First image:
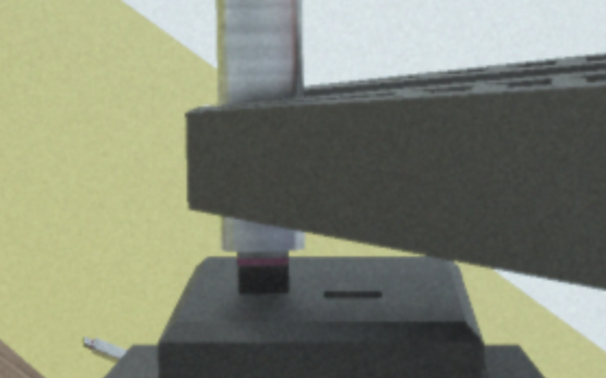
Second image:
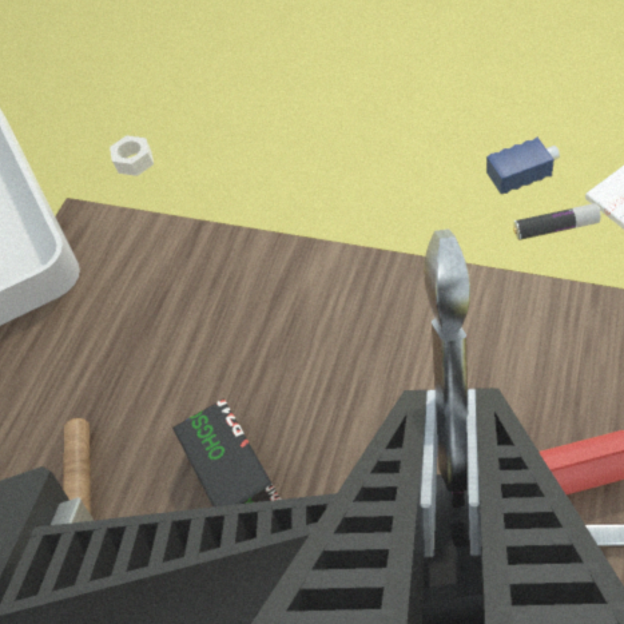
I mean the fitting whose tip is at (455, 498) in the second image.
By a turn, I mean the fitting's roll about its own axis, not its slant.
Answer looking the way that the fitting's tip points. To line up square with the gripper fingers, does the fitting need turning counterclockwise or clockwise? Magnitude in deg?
Clockwise, 16°
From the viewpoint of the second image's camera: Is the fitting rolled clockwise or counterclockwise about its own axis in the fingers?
Counterclockwise
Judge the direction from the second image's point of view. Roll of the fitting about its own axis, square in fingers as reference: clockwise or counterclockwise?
Counterclockwise
